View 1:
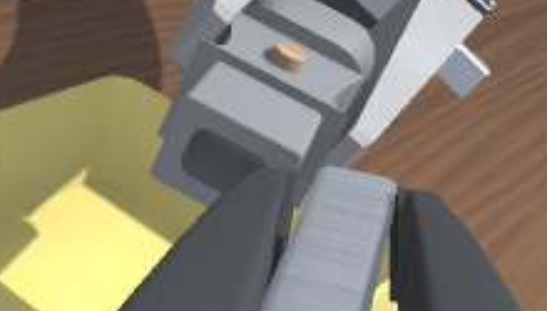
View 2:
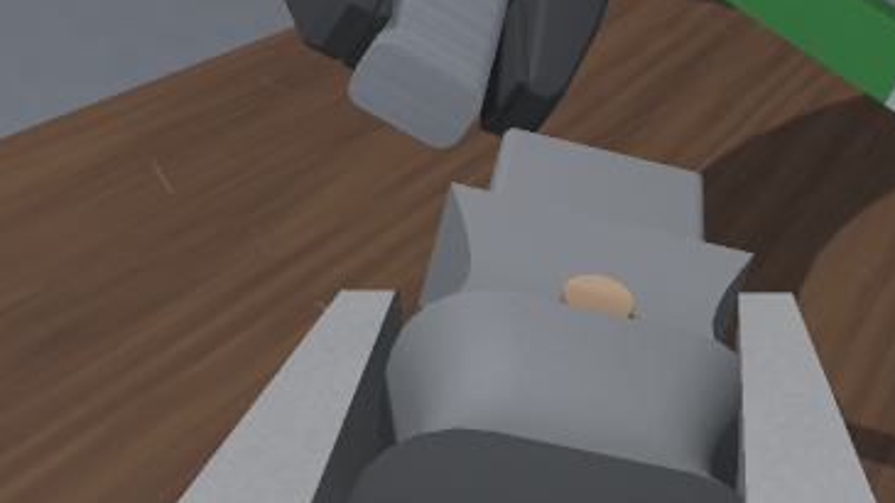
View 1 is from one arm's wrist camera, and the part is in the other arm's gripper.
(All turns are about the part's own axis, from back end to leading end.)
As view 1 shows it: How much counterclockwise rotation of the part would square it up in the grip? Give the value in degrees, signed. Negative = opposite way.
-16
